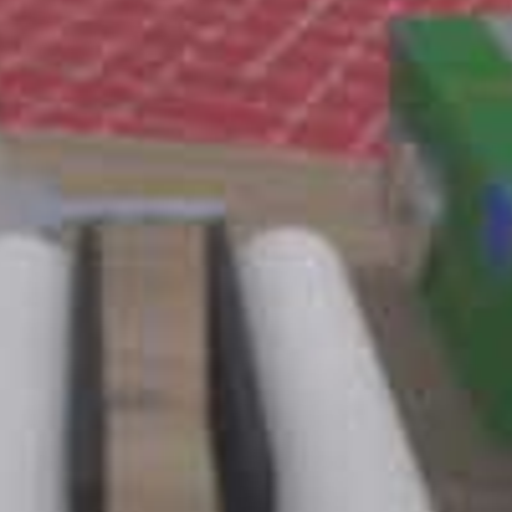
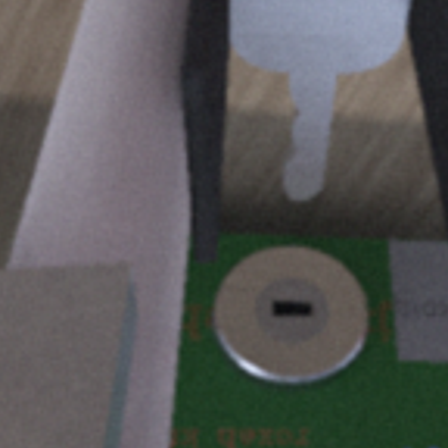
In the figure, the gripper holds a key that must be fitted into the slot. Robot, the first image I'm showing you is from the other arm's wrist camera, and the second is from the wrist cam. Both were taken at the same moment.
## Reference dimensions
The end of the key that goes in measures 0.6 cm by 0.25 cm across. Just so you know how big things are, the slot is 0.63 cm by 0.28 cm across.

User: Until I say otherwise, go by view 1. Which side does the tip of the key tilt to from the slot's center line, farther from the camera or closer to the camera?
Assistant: Farther
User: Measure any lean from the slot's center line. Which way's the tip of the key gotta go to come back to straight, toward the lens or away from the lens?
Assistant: Toward
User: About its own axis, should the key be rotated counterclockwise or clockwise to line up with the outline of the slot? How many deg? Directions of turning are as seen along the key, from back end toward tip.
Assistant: 0 degrees
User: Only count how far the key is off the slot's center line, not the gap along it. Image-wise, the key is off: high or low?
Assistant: High
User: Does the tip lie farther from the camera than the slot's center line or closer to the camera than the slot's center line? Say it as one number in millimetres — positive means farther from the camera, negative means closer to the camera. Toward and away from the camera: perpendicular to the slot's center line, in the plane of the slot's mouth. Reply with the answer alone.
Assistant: -3.9
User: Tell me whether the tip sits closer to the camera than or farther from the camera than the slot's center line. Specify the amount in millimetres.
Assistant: Closer, 3.9 mm
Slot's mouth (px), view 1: [406, 213]
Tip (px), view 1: [227, 215]
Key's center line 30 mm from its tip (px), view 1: [46, 215]
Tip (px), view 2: [298, 193]
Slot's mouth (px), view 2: [292, 309]
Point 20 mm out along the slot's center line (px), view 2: [307, 229]
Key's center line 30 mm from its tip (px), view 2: [313, 54]
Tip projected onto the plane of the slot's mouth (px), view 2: [274, 324]
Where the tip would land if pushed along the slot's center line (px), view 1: [411, 205]
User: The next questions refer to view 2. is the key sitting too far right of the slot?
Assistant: no
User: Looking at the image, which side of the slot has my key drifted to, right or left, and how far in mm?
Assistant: Left, 2.3 mm
